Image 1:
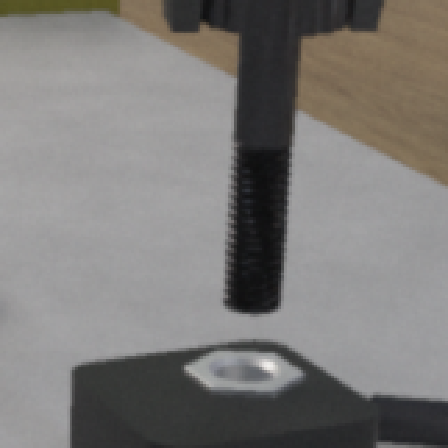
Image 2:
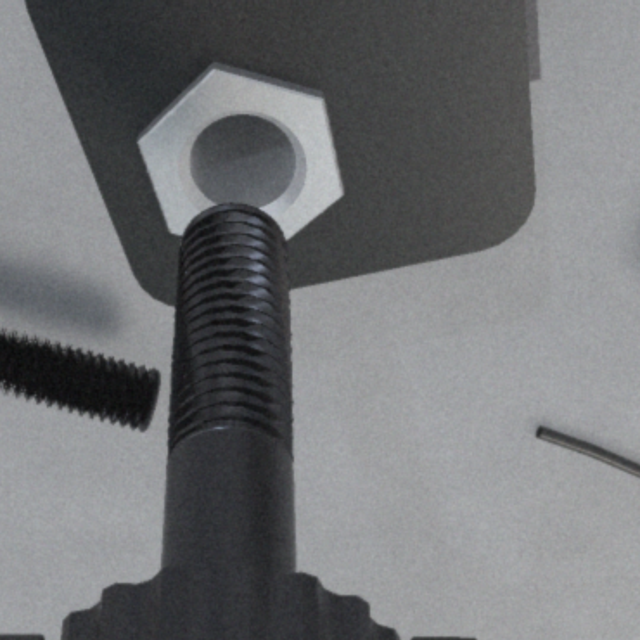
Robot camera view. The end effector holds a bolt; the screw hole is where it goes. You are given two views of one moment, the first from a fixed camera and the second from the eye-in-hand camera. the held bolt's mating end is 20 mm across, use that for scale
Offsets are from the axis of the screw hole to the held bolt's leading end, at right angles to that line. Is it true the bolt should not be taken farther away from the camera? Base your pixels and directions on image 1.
Yes
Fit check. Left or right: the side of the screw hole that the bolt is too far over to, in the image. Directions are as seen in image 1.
Right
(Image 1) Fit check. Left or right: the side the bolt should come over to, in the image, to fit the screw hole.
Left
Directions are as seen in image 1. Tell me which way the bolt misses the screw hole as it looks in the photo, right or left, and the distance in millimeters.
Right, 1 millimeter
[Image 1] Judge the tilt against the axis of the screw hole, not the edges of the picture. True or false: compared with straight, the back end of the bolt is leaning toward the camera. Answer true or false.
true
